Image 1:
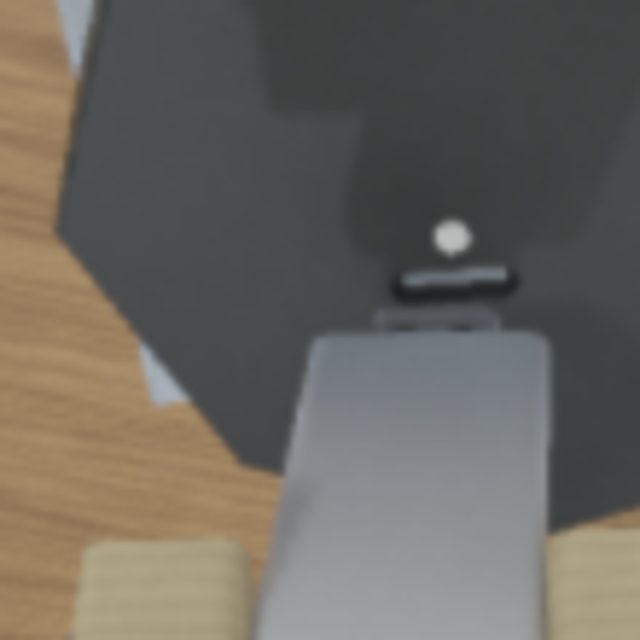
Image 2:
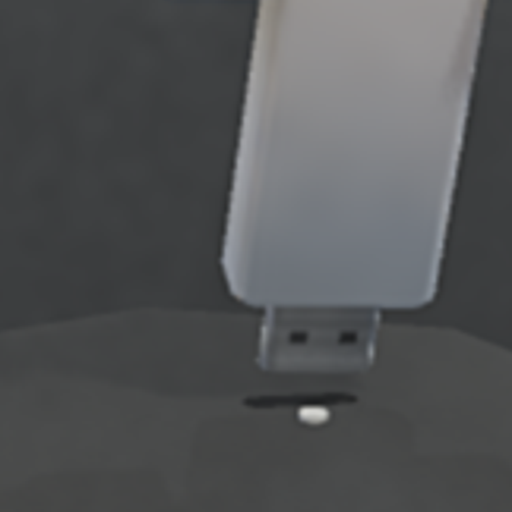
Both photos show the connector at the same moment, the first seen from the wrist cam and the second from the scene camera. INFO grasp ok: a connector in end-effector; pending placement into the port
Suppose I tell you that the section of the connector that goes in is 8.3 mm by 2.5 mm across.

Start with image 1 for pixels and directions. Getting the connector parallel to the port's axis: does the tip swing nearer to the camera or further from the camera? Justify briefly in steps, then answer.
If it were straight, the connector would be seen about 43° from end-on
It's seen about 27° from end-on
Its rear end leans 43 - 27 = 16° nearer to the camera, so its tip points further from the camera
Answer: Nearer
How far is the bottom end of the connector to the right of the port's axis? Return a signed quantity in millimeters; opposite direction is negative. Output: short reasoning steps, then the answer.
Tip at (436, 323), port at (454, 286)
Gap along the axis ≈ 2.3 mm
Pushed straight in, it lands at (436, 298)
Its miss has a component of 17.8 px to the left
Scale that way ≈ 15.3 px/mm
Offset = 17.8 / 15.3 = 1.2 mm
Answer: -1.2
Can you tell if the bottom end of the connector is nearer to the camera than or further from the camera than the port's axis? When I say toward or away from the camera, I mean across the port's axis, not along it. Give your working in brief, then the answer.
Image 1: tip at (436, 323), port at (454, 286)
Image 2: tip at (313, 365), port at (300, 400)
Let g be the gap along the axis, d the offset away from image 1's camera, and s the offset to the right in image 1
s ≈ -1.2 mm
In image 1 it looks 2.3 mm out along the axis: 0.67 g + 0.74 d + 0.01 s = 2.3
In image 2 it looks 2.5 mm out along the axis: 0.95 g + 0.29 d - 0.06 s = 2.5
Solving: g = 2.2 mm, d = 1.1 mm
Answer: Further
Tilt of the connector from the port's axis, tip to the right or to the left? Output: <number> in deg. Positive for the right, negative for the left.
3
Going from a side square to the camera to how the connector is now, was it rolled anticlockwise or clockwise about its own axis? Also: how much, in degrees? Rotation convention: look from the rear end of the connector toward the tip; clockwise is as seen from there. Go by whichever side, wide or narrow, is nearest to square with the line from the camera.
Anticlockwise, 6°
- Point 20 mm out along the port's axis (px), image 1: (454, 522)
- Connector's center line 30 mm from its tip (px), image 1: (405, 585)
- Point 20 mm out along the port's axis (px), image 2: (307, 132)
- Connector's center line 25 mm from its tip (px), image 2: (362, 67)
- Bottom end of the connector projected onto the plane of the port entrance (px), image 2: (313, 395)
